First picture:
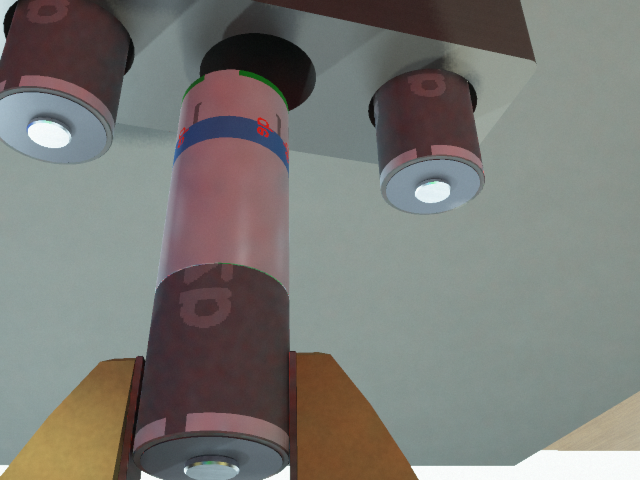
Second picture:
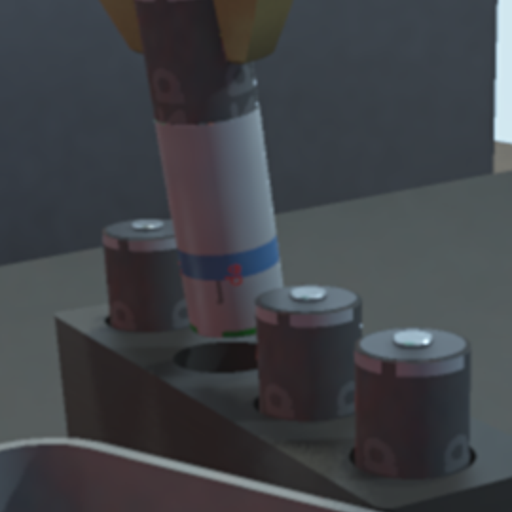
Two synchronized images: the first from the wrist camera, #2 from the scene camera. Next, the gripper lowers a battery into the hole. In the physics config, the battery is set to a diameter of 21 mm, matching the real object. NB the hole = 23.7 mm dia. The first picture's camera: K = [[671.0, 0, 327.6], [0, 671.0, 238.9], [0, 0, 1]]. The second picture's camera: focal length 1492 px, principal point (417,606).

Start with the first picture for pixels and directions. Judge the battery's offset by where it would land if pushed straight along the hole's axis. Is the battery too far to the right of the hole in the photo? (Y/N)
N
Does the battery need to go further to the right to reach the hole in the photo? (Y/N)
Y
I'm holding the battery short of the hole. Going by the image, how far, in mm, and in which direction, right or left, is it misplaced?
4.2 mm, left
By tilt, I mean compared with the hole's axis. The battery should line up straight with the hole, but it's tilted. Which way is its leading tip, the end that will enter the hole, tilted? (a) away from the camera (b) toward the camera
a
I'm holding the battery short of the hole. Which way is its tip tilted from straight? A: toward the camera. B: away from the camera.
B
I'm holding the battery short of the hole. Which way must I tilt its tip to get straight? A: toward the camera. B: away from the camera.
A
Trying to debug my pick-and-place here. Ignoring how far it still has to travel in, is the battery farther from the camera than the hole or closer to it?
Farther
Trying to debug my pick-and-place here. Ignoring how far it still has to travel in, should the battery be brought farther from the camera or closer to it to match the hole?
Closer
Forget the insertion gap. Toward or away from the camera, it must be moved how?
Toward the camera
